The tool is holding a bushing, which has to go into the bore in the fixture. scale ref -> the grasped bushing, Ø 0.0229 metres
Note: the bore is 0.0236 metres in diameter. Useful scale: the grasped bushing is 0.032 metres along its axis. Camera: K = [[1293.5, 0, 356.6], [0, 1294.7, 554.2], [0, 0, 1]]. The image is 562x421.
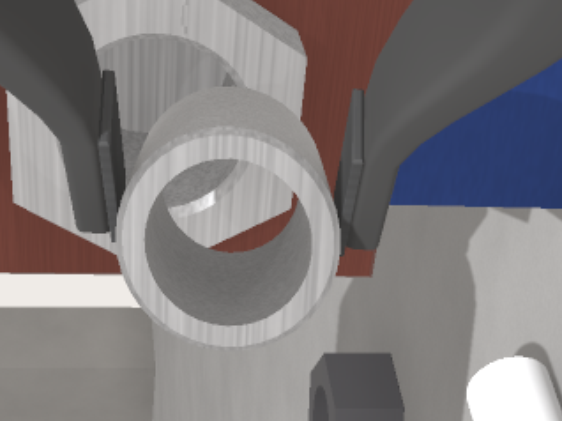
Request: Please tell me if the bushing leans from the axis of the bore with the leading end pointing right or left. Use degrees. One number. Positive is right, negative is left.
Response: +4

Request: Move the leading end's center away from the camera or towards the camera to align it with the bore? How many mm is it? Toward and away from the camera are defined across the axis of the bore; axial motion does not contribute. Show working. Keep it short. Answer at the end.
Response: Leading end at (231, 183), bore at (157, 131)
Gap along the axis ≈ 12.9 mm
Pushed straight in, it lands at (219, 132)
Its miss has a component of 10.9 px away from the camera
Scale that way ≈ 7.19 px/mm
Offset = 10.9 / 7.19 = 1.5 mm
So: 1.5 mm towards

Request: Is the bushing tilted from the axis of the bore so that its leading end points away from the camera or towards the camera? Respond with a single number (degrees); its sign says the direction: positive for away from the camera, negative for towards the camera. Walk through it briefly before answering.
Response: If it were straight, the bushing would be seen about 30° from end-on
It's seen about 11° from end-on
Its tail end leans 30 - 11 = 19° towards the camera, so its leading end points away from the camera
So: +19

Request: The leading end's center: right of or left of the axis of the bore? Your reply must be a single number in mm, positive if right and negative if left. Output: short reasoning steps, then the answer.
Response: Leading end at (231, 183), bore at (157, 131)
Gap along the axis ≈ 12.9 mm
Pushed straight in, it lands at (219, 132)
Its miss has a component of 61.5 px right
Scale that way ≈ 7.72 px/mm
Offset = 61.5 / 7.72 = 8.0 mm
So: +8.0

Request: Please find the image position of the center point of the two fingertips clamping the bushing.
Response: (229, 216)

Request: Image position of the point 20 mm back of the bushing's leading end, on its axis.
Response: (229, 219)

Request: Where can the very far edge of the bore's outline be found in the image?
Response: (173, 211)

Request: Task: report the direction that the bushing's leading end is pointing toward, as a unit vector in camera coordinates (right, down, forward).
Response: [-0.08, -0.45, 0.89]

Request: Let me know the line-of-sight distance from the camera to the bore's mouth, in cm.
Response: 17.8 cm

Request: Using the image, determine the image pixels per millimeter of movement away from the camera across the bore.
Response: 7.3

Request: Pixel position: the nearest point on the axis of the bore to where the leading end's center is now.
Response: (165, 183)

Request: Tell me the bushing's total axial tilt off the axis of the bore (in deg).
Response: 20
